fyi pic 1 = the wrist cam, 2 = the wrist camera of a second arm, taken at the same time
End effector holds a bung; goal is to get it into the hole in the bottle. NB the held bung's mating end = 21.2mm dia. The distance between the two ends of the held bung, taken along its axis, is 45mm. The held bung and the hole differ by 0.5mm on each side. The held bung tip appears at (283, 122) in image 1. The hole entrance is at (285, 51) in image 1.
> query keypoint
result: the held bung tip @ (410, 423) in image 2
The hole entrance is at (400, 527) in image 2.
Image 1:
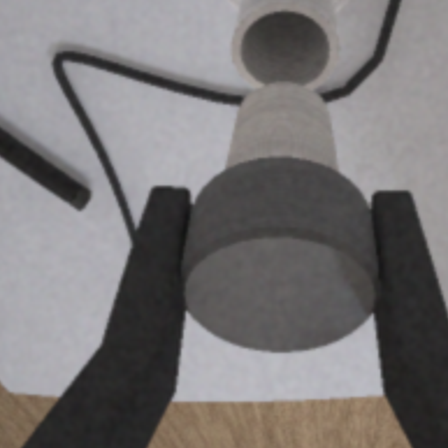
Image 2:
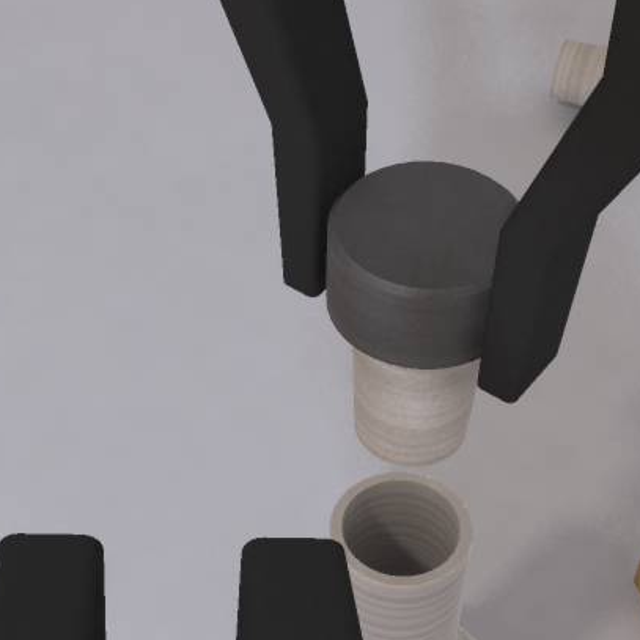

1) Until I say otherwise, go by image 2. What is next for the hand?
It's lined up and straight, so slide it straight in.
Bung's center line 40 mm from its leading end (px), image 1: (280, 276)
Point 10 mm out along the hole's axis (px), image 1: (284, 72)
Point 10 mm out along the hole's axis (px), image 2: (403, 494)
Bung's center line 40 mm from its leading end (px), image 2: (427, 247)
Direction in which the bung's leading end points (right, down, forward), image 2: [0.01, 0.62, 0.79]
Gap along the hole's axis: 30.0 mm
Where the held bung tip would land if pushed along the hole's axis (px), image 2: (401, 526)
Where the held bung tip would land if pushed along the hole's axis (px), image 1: (285, 51)
